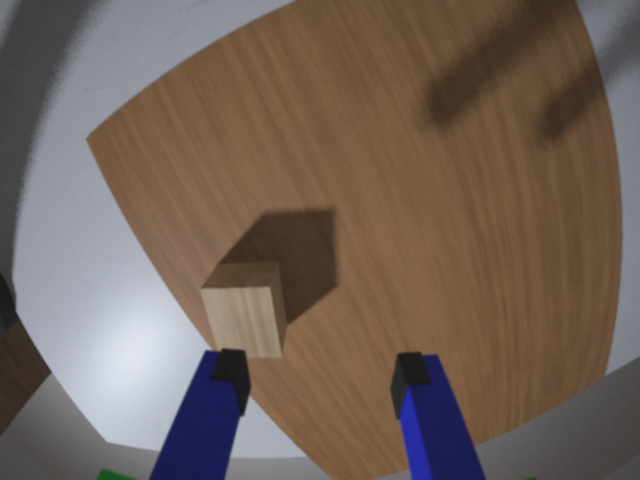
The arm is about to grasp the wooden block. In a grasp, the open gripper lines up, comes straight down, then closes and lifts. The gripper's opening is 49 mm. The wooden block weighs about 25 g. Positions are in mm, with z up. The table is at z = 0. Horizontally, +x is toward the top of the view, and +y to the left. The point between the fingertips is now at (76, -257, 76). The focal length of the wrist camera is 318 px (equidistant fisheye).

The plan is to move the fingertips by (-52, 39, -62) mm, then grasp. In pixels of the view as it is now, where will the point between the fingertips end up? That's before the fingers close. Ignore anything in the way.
(257, 359)

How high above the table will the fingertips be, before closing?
14 mm

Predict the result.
The fingers miss it, and close on air.

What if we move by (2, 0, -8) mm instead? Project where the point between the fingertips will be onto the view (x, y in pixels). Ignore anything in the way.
(321, 352)

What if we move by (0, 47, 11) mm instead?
(178, 385)
